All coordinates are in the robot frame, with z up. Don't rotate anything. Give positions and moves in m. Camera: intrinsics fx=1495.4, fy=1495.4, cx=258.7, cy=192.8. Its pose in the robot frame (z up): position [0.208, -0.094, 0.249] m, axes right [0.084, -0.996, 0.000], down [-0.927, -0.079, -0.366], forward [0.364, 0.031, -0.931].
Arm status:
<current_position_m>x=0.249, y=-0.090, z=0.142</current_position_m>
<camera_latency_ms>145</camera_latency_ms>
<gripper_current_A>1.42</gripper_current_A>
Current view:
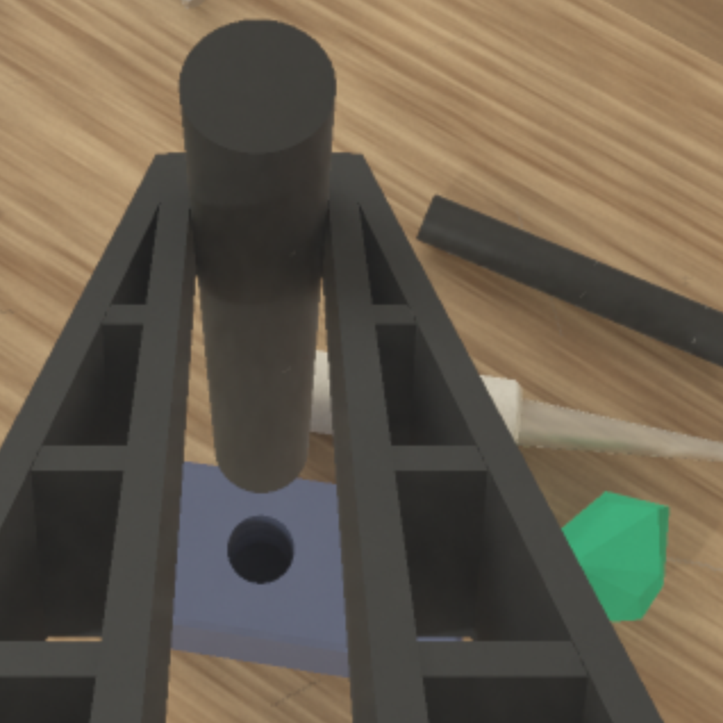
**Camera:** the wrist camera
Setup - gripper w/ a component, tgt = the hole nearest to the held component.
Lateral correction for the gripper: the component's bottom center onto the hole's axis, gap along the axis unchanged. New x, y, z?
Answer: x=0.249, y=-0.090, z=0.142
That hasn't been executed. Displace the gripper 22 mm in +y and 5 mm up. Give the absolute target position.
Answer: x=0.249, y=-0.068, z=0.147
